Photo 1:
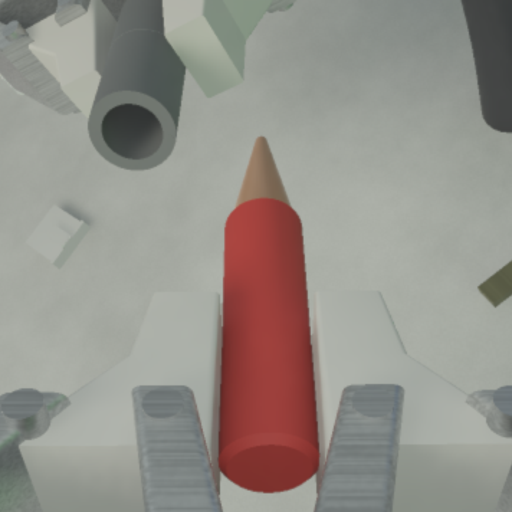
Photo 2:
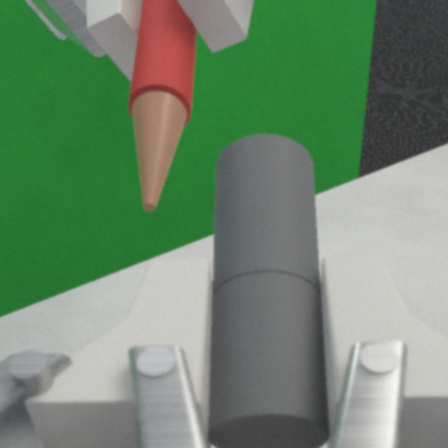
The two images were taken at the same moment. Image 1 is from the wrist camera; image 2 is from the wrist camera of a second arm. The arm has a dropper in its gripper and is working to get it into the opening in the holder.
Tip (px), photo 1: x=261, y=141
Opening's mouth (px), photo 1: x=132, y=132
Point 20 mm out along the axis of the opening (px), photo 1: x=118, y=194
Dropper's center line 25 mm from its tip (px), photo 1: x=263, y=227
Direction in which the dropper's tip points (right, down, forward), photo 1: [-0.01, -0.75, 0.66]
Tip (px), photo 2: x=149, y=207
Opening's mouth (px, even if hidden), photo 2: x=264, y=170
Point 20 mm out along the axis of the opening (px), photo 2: x=263, y=85
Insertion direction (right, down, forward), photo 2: [0.01, 0.87, -0.49]
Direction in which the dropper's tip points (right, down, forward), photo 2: [0.00, 0.85, -0.52]
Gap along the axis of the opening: 0.0018 m
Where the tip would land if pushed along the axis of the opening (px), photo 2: x=148, y=215
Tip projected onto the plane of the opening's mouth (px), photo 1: x=261, y=136
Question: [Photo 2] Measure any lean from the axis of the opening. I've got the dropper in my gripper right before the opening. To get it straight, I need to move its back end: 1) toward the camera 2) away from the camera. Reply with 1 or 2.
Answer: 1
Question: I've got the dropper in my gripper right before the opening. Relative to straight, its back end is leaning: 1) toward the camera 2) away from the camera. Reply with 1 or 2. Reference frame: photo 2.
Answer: 2
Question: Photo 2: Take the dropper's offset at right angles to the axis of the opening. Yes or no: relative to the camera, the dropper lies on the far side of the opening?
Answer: Yes
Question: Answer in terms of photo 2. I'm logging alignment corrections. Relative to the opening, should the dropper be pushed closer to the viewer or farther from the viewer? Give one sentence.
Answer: It should be pushed closer to the viewer.
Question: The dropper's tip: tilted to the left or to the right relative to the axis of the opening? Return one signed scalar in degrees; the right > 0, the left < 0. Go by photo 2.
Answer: -1
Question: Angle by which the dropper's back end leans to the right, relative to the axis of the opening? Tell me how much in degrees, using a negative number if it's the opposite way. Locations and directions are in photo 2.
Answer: 1
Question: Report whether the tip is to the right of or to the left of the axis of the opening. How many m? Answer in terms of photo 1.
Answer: 0.0235 m right
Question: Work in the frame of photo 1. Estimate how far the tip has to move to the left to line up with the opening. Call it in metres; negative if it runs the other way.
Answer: 0.0235
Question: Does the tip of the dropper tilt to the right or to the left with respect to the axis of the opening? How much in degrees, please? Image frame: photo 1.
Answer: 1° left
